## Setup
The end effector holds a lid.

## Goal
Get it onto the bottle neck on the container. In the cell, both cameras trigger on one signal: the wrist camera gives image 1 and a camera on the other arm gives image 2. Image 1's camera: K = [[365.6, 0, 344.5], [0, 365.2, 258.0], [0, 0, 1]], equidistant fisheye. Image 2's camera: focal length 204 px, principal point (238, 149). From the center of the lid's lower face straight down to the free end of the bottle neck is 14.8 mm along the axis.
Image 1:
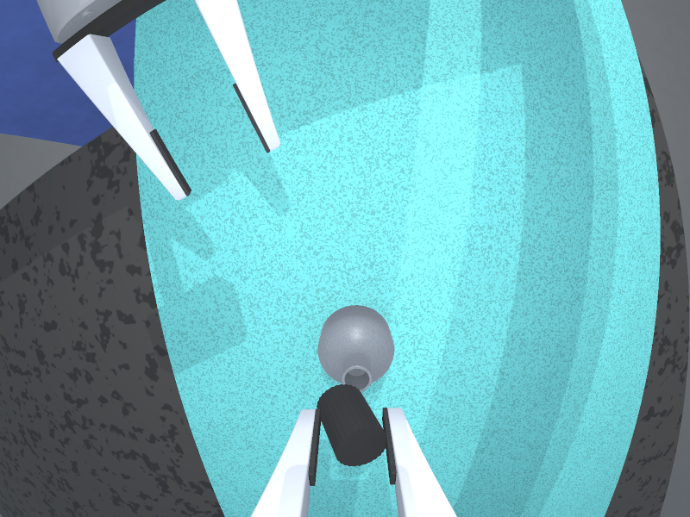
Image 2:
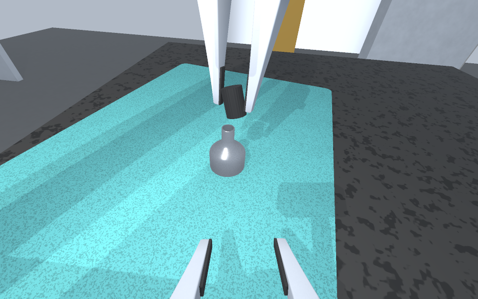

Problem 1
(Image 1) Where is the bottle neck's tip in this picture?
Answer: (356, 379)
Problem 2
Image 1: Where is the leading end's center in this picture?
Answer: (339, 403)
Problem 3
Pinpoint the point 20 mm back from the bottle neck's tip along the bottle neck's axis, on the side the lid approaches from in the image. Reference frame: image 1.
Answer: (357, 401)
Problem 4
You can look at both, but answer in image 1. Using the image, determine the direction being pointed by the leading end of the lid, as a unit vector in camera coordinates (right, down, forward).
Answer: [-0.30, -0.27, 0.92]
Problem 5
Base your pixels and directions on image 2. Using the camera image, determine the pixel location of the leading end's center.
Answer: (236, 115)
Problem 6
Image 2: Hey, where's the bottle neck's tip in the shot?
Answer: (228, 127)
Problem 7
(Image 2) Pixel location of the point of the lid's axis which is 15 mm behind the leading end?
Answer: (233, 100)
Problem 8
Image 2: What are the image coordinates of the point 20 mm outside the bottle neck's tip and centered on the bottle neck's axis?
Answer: (228, 110)
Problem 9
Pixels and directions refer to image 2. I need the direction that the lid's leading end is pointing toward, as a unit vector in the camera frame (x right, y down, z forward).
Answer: [0.18, 0.89, 0.42]
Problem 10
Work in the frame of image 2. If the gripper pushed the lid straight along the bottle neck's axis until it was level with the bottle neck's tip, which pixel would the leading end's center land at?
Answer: (236, 128)
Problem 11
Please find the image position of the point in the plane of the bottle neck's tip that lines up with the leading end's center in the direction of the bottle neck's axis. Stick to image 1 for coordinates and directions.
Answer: (340, 386)
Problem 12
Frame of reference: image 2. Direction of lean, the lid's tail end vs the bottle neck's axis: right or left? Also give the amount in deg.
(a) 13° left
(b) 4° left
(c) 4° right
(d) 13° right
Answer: a
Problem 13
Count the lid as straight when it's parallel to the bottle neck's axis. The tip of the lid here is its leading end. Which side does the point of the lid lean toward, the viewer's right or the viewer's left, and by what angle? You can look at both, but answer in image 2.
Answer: The viewer's right, 13°
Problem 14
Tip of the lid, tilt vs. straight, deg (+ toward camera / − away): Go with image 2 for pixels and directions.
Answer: 15°
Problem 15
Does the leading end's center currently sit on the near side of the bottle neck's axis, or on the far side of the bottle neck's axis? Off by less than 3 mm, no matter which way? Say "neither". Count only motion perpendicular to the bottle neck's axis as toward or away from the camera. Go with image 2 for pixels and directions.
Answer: neither
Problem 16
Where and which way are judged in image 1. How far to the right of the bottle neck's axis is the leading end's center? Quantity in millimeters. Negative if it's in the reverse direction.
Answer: -7.3
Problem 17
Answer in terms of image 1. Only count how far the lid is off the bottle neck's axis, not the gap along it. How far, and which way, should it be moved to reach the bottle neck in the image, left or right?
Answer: 7.3 mm right
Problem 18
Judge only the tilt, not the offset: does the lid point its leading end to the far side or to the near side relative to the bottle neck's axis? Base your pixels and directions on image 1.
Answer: near side
